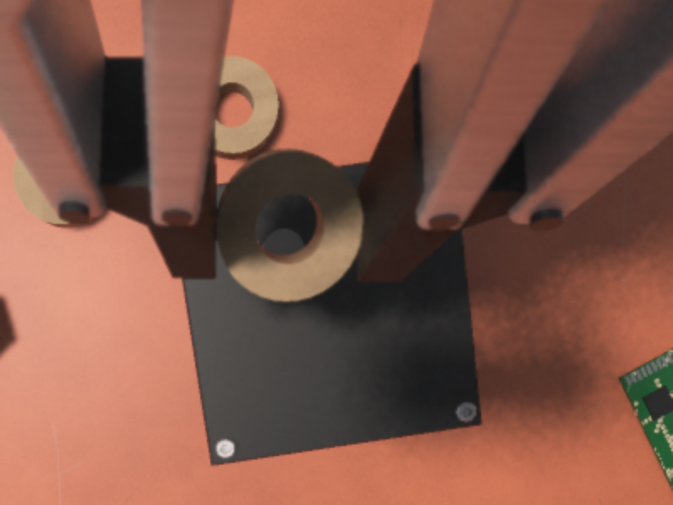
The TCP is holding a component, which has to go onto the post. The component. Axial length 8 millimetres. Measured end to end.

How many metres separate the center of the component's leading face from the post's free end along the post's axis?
Unclear from nearly end-on: about 0.0280 to 0.0470 m. A look from the side would help.
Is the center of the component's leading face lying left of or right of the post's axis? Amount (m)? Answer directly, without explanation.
Left, 0.0041 m
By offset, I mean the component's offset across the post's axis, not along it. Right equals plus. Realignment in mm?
4.1 mm
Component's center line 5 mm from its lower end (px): (287, 226)
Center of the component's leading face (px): (285, 222)
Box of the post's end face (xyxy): [263, 228, 304, 271]
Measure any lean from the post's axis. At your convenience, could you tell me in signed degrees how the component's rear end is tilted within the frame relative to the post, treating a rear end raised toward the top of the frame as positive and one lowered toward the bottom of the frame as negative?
-18°
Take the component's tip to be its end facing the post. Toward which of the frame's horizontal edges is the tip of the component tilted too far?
Toward the top edge
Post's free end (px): (283, 250)
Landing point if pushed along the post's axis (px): (269, 246)
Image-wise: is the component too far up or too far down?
Too far up
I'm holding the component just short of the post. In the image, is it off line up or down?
up
